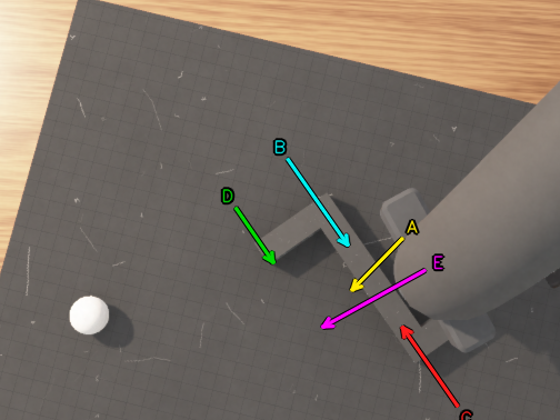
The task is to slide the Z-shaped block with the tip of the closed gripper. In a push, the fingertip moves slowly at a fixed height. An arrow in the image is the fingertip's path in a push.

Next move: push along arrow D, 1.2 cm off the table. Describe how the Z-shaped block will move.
It slides, and turns counterclockwise by about 10° (seen from above).
